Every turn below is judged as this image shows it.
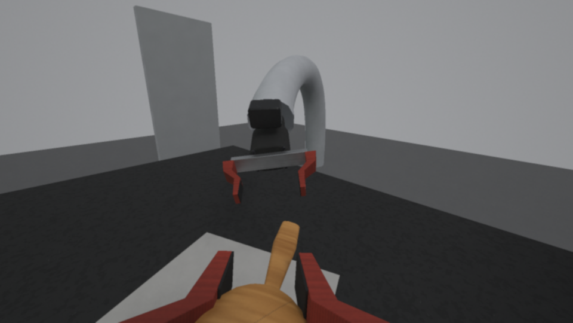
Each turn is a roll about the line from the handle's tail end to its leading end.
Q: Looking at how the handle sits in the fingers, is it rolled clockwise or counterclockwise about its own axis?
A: Clockwise

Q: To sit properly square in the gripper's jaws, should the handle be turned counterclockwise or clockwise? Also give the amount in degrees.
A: Counterclockwise, 13 deg
